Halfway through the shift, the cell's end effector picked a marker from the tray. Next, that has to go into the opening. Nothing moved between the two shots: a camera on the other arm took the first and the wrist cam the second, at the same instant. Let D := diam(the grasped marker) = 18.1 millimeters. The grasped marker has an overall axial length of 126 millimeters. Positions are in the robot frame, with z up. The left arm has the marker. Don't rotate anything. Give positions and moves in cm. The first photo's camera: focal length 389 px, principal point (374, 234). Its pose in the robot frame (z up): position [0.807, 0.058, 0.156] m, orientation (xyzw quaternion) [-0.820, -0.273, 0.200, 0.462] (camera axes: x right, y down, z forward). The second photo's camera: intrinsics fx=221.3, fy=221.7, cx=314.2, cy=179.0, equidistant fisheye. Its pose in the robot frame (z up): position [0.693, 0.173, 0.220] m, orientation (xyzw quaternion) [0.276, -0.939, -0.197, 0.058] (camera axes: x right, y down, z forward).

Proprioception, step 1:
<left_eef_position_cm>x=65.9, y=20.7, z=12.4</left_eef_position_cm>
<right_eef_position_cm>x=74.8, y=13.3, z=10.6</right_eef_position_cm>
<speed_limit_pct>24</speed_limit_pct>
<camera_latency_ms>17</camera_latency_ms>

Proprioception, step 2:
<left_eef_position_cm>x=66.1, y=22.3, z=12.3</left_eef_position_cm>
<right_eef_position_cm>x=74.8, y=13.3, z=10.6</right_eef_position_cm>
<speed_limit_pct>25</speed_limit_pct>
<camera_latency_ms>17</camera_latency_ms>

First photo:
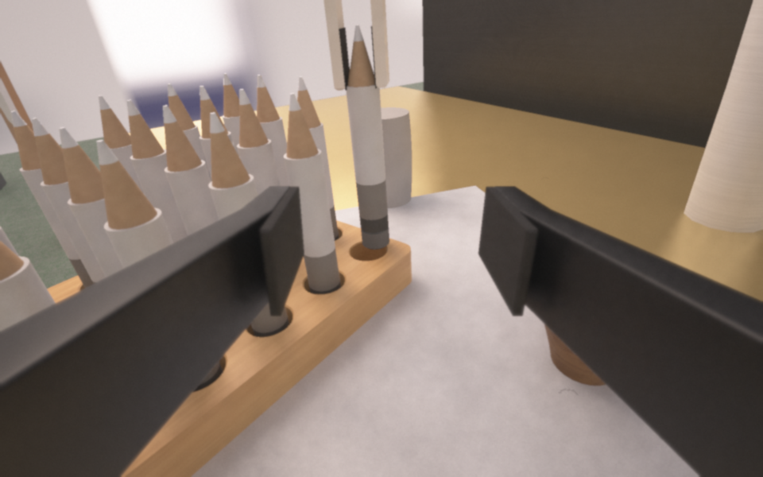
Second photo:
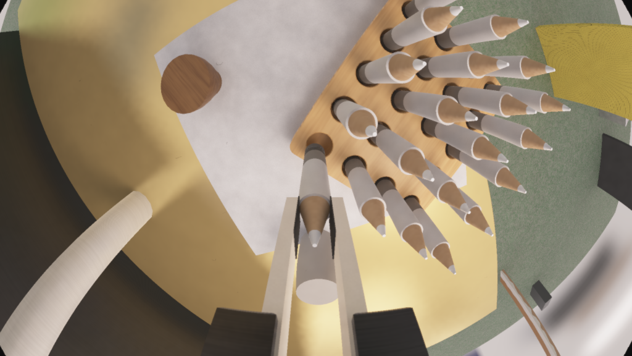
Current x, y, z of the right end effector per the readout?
x=74.8, y=13.3, z=10.6
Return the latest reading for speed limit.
25%
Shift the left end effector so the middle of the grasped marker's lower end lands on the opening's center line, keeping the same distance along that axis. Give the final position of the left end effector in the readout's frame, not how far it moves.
x=66.1, y=21.5, z=12.3
